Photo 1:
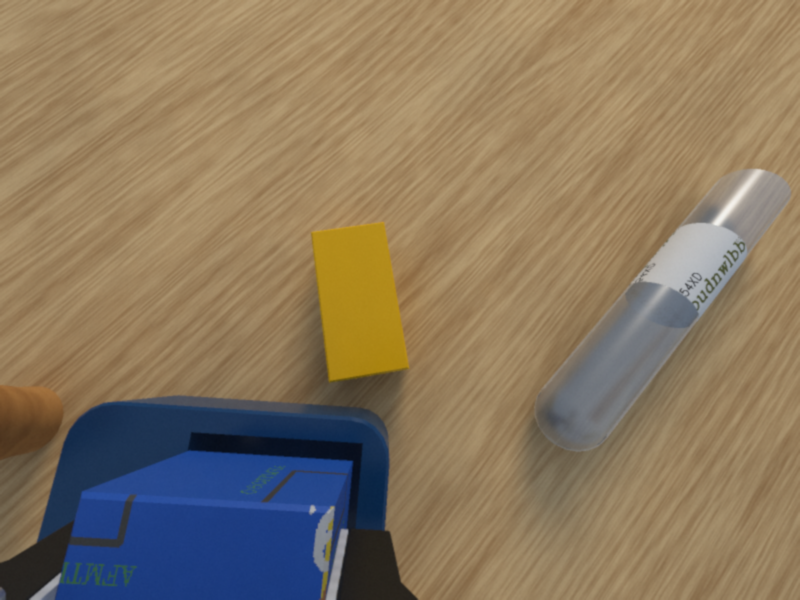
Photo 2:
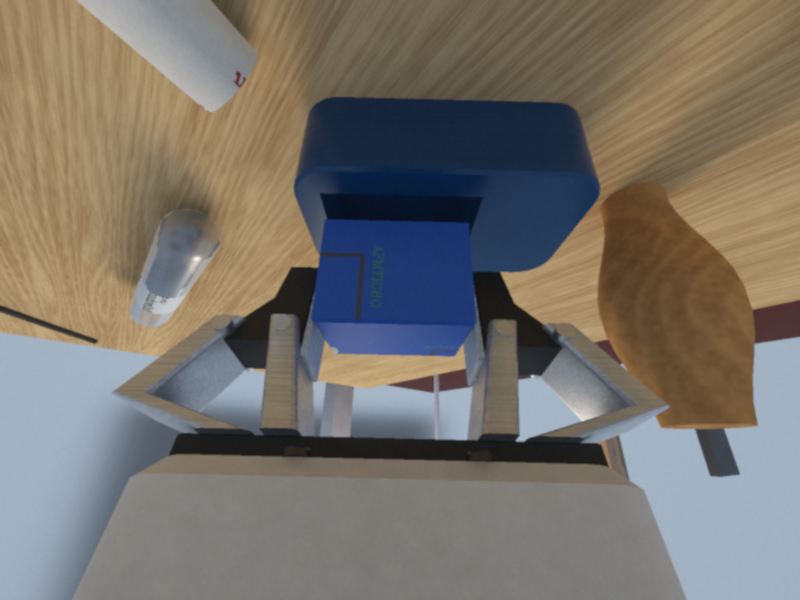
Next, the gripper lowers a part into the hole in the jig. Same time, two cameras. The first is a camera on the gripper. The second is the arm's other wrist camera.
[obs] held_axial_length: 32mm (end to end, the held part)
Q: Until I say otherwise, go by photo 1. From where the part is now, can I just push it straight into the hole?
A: Yes. It's lined up and straight, so guide it straight in.
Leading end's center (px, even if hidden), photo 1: (262, 524)
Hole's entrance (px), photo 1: (267, 512)
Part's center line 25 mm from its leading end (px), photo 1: (211, 585)
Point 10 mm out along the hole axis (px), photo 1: (252, 529)
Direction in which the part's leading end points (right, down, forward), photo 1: [-0.04, 0.22, 0.97]
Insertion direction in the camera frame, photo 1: [-0.04, 0.22, 0.98]
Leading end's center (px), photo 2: (396, 249)
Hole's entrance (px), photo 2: (400, 233)
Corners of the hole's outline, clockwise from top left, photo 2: (319, 193), (483, 197), (460, 263), (339, 260)
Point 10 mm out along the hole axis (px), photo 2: (399, 258)
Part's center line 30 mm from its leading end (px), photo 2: (394, 334)
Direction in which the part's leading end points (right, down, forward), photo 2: [0.02, -0.91, 0.41]
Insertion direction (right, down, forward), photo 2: [0.02, -0.91, 0.41]
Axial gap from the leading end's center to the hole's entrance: 6 mm
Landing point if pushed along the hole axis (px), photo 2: (397, 233)
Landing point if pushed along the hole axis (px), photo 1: (271, 513)
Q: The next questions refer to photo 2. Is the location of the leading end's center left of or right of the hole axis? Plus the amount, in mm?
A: Left, 1 mm
